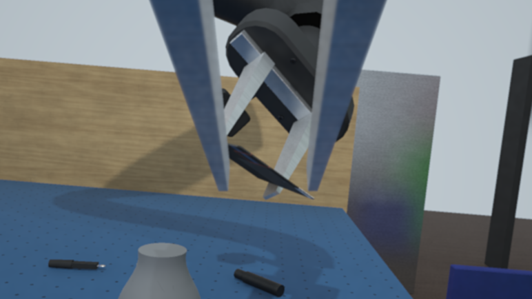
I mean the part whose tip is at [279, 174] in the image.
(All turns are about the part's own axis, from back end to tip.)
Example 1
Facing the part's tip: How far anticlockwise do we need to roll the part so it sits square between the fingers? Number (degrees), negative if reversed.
-10
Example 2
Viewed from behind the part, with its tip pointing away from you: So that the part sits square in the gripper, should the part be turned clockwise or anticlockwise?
anticlockwise
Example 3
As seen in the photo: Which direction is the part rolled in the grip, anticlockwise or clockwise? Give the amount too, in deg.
10° anticlockwise
